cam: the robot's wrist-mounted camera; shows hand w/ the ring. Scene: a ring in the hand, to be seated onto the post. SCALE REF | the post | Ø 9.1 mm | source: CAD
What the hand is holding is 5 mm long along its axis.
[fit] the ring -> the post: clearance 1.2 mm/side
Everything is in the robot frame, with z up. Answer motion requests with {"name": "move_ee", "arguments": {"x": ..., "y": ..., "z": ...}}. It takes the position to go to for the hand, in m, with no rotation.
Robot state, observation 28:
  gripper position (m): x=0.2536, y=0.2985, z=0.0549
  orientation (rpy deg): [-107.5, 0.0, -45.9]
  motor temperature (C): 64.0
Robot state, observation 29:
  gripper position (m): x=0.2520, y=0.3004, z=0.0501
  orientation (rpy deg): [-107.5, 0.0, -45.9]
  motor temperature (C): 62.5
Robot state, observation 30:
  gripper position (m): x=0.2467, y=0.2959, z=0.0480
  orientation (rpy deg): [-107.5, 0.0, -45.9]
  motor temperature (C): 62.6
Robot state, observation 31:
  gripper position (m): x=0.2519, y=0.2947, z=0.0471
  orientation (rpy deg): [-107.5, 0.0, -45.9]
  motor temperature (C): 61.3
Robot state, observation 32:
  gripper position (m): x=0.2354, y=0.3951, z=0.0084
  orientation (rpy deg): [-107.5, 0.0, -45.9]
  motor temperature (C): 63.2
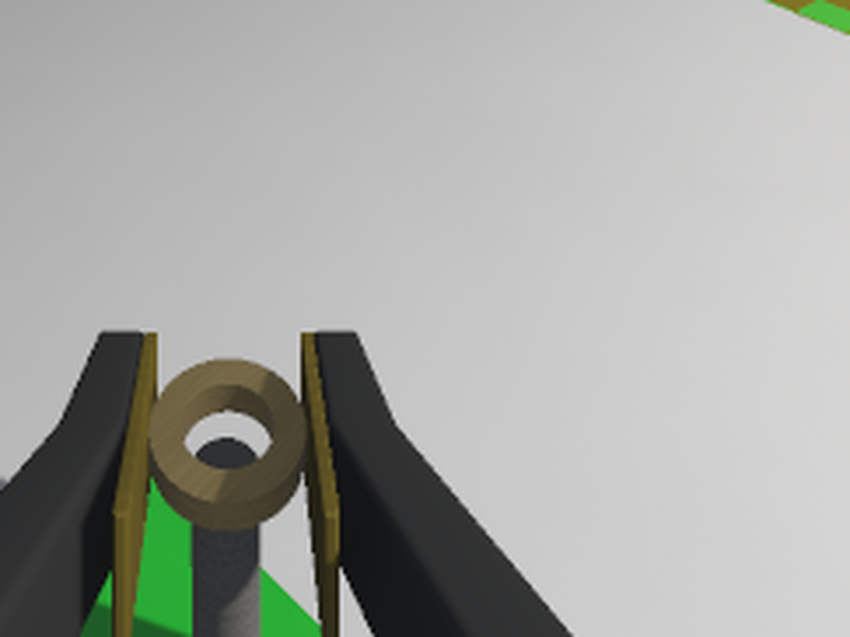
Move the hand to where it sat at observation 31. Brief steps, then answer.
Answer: Now at x=0.2354, y=0.3951, z=0.0084
Move by x=0.0165, y=-0.1004, z=0.0387
x: 0.2354 + 0.0165 = 0.2519
y: 0.3951 - 0.1004 = 0.2947
z: 0.0084 + 0.0387 = 0.0471
Answer: {"name": "move_ee", "arguments": {"x": 0.2519, "y": 0.2947, "z": 0.0471}}
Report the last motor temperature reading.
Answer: 63.2 C
